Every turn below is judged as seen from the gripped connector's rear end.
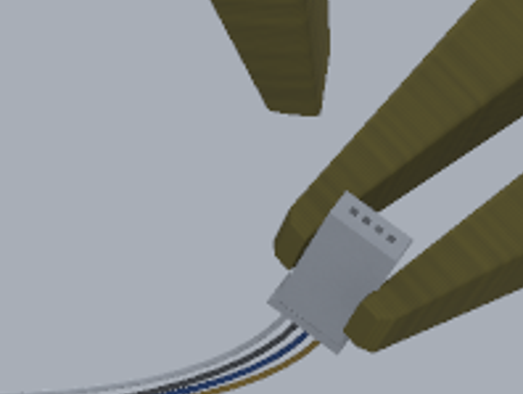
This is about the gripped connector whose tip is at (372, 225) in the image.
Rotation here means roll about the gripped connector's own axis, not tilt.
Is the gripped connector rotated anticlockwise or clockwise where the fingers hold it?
clockwise
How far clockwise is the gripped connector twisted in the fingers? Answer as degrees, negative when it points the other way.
+14.8
